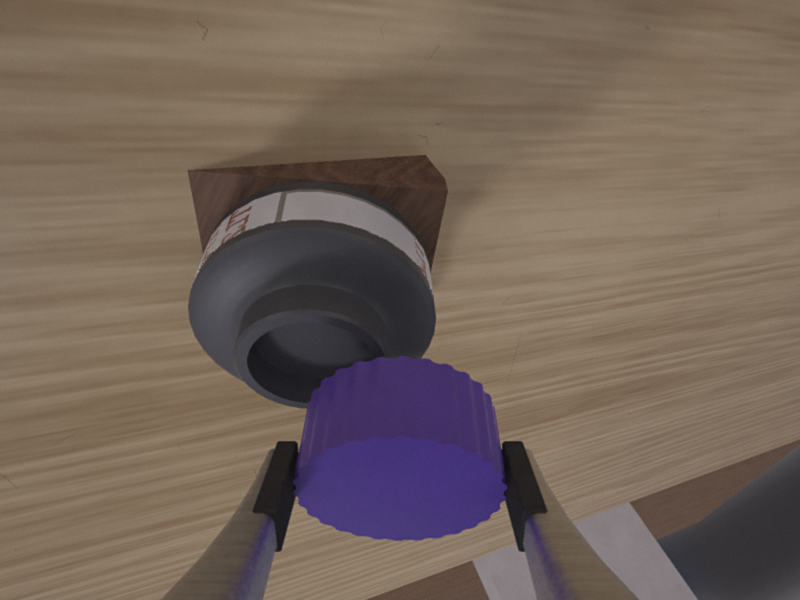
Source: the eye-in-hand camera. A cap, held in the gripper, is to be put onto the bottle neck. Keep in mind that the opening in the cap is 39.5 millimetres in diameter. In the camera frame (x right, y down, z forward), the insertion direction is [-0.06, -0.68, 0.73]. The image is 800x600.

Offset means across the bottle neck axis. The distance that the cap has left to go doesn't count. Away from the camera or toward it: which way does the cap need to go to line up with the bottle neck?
toward

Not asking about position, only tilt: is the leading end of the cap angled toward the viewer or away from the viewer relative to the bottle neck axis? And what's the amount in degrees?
away, 1°

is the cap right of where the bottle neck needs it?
yes

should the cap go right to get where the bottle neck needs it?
no

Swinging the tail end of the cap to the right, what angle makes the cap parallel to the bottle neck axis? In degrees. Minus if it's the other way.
4

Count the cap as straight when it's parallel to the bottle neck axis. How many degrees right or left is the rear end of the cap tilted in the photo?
4° left.
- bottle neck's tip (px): (312, 366)
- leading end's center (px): (401, 418)
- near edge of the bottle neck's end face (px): (307, 314)
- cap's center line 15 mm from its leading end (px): (399, 476)
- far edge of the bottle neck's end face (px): (315, 409)
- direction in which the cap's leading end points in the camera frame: [0.02, -0.66, 0.75]
